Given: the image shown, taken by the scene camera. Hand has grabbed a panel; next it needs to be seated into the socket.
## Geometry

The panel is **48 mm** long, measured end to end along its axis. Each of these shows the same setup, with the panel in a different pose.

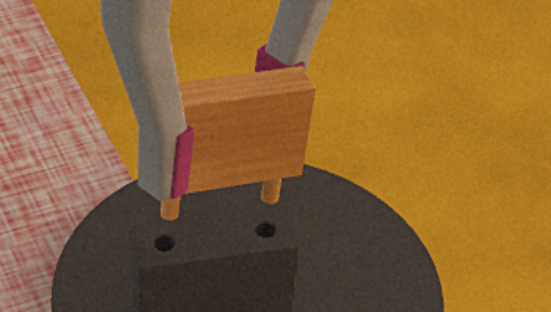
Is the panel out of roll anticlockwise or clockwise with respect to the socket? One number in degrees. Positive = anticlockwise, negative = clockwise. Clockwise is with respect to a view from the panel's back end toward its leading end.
7

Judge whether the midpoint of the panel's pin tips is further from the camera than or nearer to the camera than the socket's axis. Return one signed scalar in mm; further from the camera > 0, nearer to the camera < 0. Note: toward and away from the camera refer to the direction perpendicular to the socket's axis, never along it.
-3.5

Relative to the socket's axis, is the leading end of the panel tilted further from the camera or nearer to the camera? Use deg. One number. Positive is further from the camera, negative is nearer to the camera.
-4

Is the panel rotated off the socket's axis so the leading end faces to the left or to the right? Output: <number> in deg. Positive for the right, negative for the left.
-3

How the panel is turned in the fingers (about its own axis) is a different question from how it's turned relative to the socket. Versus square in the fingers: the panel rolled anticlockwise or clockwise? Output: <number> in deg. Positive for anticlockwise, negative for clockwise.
-28
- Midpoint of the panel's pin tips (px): [220, 207]
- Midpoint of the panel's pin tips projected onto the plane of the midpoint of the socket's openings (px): [217, 244]
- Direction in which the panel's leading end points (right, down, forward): [-0.13, 0.77, 0.62]

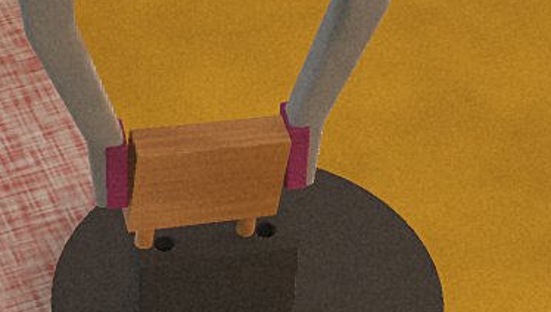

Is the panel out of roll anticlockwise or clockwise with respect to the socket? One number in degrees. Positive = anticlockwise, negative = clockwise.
2

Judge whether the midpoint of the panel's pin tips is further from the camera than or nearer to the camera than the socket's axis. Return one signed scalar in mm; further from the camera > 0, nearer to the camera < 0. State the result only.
-3.7

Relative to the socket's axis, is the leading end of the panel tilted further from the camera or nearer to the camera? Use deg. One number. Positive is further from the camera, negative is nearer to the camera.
4

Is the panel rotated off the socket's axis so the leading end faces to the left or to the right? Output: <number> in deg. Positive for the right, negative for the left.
-4

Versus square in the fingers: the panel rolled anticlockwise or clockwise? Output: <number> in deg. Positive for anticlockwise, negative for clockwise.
3
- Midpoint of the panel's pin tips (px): [194, 237]
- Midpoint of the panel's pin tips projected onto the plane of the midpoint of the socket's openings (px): [194, 243]
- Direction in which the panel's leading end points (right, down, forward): [-0.16, 0.68, 0.72]

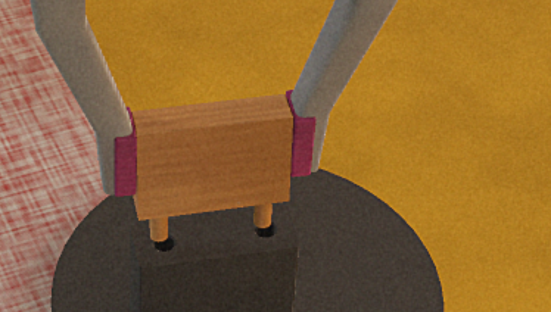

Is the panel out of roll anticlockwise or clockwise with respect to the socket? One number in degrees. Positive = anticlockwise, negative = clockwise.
-1

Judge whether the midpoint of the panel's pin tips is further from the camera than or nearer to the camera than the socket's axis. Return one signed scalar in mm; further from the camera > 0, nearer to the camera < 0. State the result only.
-3.8

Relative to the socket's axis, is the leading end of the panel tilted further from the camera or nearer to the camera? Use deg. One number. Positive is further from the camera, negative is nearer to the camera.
-3

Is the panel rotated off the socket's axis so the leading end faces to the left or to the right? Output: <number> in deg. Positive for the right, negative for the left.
2

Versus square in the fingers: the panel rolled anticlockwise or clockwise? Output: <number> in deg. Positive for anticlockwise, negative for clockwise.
0
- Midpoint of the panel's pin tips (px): [210, 230]
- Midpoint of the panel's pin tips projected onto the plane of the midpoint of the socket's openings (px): [210, 244]
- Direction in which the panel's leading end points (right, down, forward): [-0.05, 0.76, 0.65]

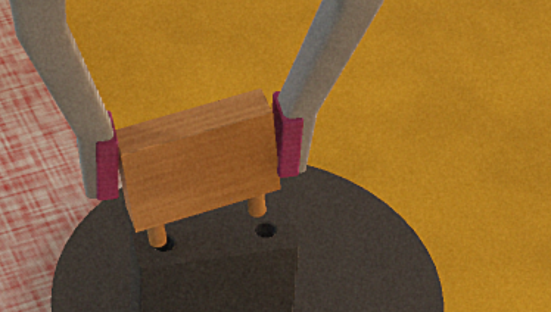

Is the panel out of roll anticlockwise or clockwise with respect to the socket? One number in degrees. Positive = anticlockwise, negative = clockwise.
5

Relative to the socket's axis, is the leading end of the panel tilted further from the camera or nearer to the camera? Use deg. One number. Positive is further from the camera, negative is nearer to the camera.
2

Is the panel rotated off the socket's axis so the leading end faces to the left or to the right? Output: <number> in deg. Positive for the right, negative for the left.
8

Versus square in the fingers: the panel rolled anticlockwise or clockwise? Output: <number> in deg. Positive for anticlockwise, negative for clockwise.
5
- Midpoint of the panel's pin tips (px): [208, 226]
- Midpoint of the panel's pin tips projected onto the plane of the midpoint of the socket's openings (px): [207, 235]
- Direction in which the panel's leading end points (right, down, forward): [0.05, 0.70, 0.71]
